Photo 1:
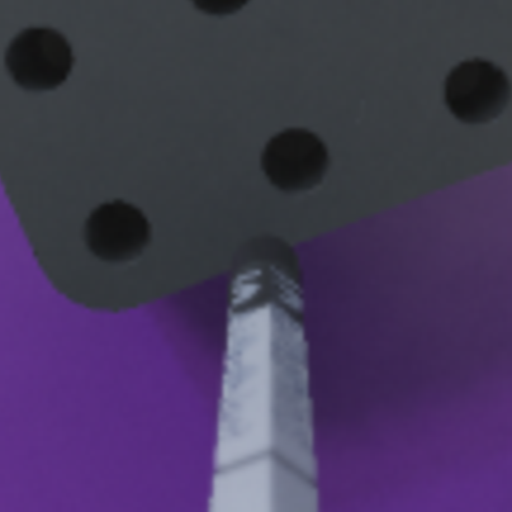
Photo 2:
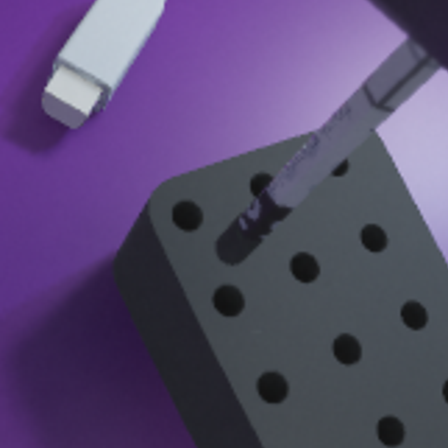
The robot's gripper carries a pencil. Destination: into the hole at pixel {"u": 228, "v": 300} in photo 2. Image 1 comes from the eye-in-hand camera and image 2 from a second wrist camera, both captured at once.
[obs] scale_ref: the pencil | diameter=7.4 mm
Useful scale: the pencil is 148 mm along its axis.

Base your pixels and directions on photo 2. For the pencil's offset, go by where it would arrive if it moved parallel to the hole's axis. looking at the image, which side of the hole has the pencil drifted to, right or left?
left
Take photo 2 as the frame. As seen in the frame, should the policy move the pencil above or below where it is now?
Below
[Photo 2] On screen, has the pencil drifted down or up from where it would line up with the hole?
Up
